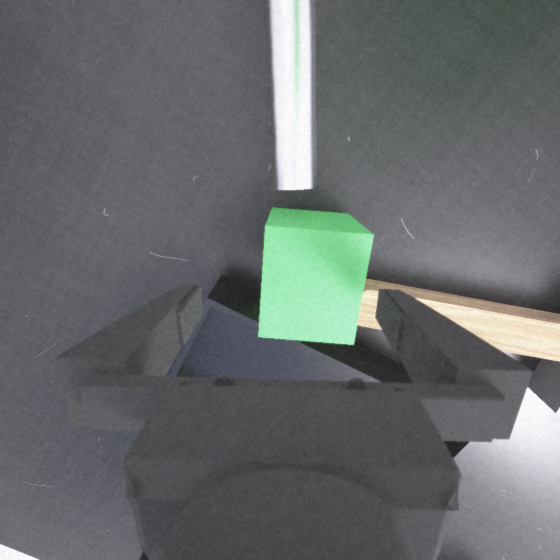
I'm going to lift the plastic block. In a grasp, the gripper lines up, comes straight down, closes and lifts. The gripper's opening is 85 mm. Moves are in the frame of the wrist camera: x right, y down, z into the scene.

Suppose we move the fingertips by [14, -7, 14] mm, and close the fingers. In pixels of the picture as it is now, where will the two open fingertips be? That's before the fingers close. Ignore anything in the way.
[235, 284] and [395, 287]

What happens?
It's held firmly, and lifts cleanly.
